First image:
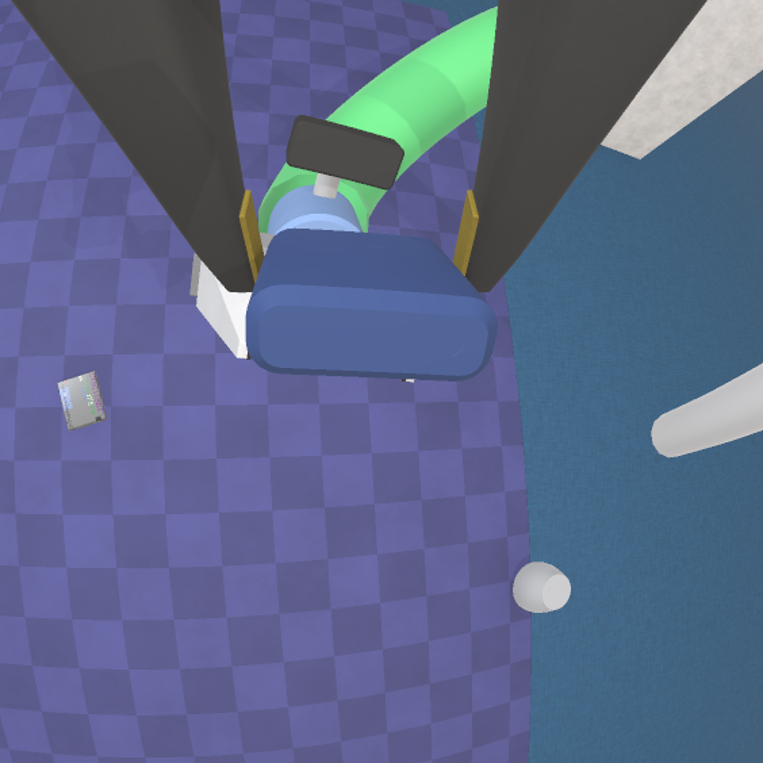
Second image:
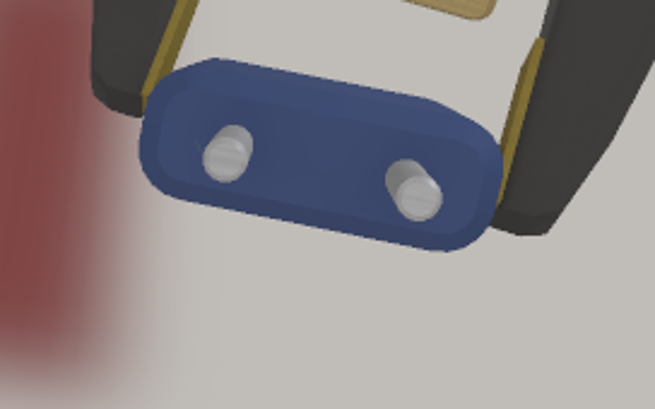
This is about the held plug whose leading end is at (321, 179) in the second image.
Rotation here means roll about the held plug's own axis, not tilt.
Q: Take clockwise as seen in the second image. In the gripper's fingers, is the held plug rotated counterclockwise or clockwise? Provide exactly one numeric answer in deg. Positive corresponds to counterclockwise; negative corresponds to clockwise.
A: 5
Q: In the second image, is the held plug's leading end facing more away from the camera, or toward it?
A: Toward
